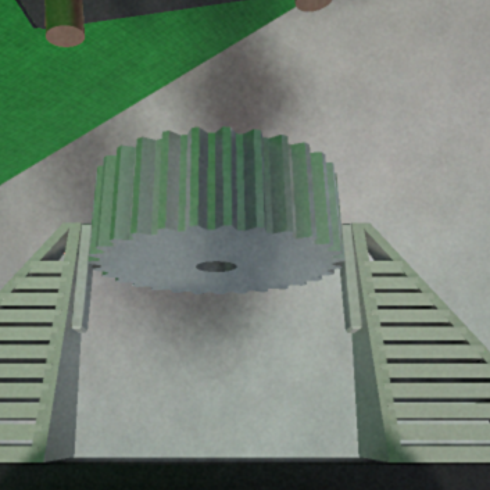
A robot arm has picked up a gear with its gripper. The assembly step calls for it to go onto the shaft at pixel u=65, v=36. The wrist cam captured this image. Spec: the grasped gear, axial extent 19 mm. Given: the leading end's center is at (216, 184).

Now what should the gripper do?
Swing the gear's rear end 8° right and 5° farther from the camera, pivoting on its leading end. Shift the gear 30 mm left and 9 mm closer to the camera. Then guide it straight on.
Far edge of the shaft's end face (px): (68, 46)
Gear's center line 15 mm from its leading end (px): (216, 250)
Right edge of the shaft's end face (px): (84, 35)
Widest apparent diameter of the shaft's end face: 39 px
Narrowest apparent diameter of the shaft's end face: 21 px
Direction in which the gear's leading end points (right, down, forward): [0.00, -0.91, 0.42]
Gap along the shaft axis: 34 mm
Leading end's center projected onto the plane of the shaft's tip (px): (197, 48)
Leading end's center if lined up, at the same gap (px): (72, 184)
